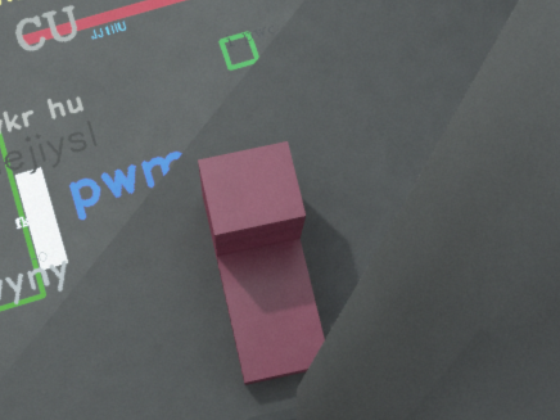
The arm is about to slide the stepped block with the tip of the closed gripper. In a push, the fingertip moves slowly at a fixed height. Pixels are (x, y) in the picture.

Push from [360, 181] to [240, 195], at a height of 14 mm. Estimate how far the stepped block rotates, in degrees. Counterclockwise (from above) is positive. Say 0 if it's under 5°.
38
